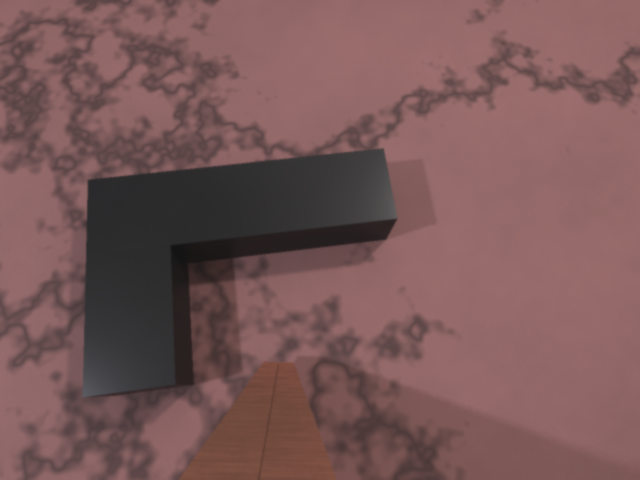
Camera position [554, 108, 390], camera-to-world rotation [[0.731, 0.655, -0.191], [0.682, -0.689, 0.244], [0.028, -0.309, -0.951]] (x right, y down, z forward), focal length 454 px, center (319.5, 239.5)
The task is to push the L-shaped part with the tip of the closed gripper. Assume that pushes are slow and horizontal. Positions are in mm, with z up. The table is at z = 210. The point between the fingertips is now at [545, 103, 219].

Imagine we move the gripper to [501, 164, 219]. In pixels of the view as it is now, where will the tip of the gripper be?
[307, 189]

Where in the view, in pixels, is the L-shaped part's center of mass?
[216, 242]

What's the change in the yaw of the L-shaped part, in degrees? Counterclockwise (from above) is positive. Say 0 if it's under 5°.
24
